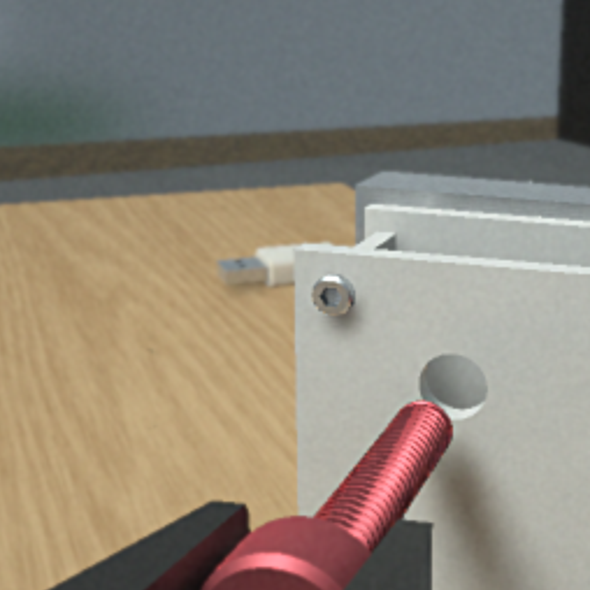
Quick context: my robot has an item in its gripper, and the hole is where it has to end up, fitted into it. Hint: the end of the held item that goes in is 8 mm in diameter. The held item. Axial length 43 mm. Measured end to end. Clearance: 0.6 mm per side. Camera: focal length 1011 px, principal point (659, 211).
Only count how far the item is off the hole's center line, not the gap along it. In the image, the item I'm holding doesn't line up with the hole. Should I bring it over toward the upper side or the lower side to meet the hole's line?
upper
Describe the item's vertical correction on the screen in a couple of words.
Move it up
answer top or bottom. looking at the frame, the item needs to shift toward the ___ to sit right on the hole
top
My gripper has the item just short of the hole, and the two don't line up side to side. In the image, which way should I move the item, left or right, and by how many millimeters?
Right, 3 mm
